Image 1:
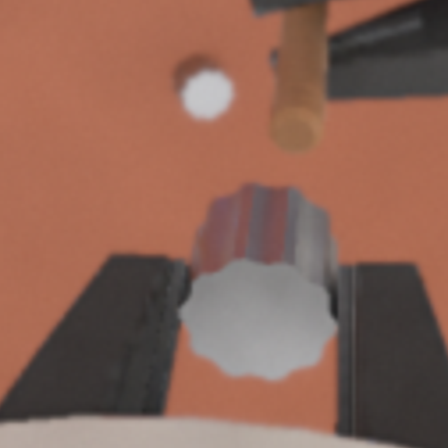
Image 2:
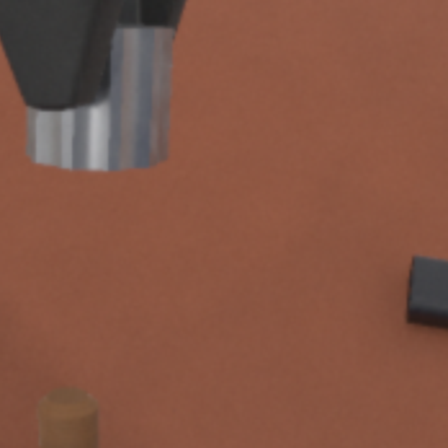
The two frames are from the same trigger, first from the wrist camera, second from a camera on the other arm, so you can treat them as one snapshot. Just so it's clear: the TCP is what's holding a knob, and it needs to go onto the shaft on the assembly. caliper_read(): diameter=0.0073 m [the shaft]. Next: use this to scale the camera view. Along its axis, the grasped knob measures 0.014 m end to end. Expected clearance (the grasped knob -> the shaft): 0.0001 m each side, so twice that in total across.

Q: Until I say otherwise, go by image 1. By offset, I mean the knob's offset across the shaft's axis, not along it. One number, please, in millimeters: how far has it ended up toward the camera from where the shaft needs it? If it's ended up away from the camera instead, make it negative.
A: +3 mm
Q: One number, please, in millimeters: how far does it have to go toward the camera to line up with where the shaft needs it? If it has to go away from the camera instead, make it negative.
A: -3 mm
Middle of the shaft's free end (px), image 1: (295, 135)
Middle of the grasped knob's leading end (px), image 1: (266, 241)
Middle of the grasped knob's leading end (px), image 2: (97, 156)
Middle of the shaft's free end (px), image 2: (67, 395)
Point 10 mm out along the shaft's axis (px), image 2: (65, 316)
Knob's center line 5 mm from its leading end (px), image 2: (98, 111)
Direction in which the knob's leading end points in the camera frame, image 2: [-0.03, 0.96, 0.29]
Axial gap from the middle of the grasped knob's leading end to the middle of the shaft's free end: 28 mm
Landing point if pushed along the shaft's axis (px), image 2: (99, 392)
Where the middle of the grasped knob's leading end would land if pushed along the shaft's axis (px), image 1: (280, 113)
